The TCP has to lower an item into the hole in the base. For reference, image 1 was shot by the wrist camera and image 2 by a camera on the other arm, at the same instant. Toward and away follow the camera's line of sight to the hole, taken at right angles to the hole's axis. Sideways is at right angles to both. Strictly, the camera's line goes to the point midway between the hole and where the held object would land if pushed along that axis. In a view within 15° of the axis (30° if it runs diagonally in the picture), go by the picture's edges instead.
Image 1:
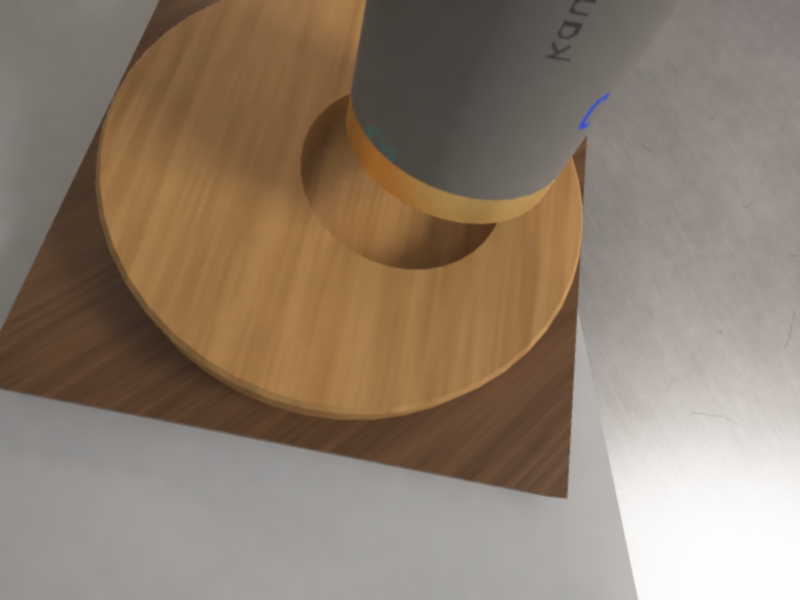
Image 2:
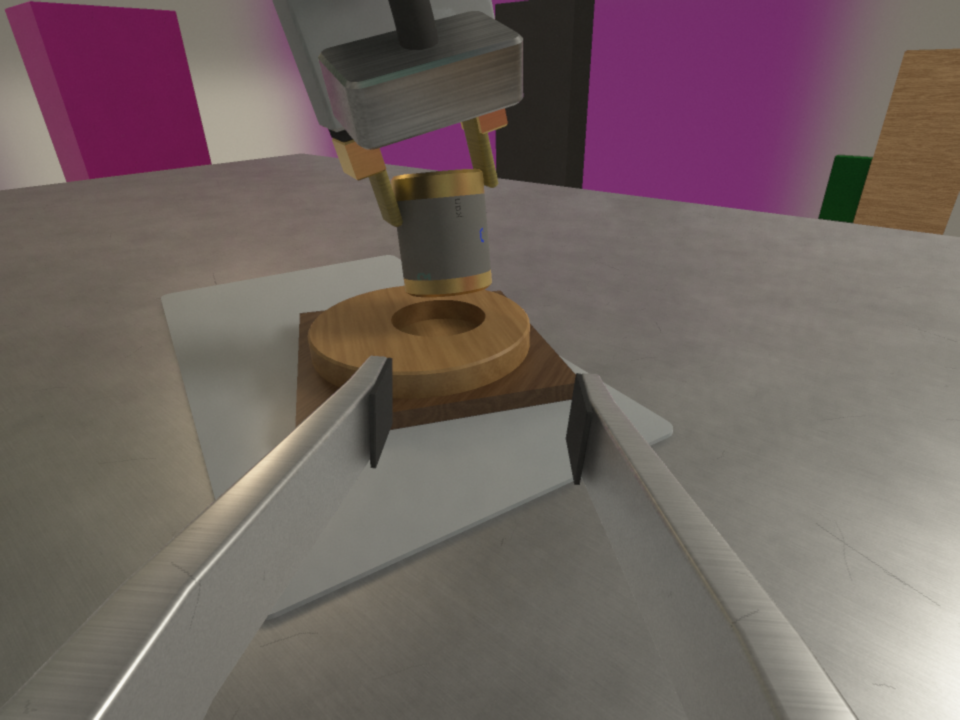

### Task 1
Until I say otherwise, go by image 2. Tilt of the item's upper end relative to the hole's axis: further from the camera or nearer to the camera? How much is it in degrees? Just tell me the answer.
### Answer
11 degrees further
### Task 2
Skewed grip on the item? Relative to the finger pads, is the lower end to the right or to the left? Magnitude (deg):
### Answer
15 degrees left
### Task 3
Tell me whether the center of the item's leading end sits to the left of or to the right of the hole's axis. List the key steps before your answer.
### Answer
Lower end at [449, 289], hole at [438, 316]
Gap along the axis ≈ 17.6 mm
Pushed straight in, it lands at [450, 315]
Its miss has a component of 11.8 px to the right
Scale that way ≈ 1.6 px/mm
Offset = 11.8 / 1.6 = 7.4 mm
Answer: right
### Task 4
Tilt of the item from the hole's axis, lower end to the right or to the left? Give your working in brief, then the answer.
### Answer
Lower end at [449, 289]
50 mm back along its center line: [439, 204]
If it were straight, that would be at [445, 206]
The difference has a component of 5.0 px to the left
At about 1.73 px/mm, that's 5.0 / 1.73 = 2.9 mm
Its upper end leans asin(2.9 / 50) = 3° that way, so its lower end points to the right
Answer: right
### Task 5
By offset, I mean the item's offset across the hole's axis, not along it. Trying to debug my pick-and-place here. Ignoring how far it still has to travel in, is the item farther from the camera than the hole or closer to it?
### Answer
Farther
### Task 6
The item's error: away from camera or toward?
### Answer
Away from the camera.
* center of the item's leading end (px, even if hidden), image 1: [450, 143]
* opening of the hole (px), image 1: [406, 172]
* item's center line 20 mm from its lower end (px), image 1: [478, 75]
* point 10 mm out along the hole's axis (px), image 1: [415, 151]
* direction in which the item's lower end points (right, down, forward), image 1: [-0.23, 0.49, 0.84]
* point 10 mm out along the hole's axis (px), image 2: [437, 301]
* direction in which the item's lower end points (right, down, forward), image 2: [0.09, 0.95, 0.30]
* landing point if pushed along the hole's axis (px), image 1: [431, 181]
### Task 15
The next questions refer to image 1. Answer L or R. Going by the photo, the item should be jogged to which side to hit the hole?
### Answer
L
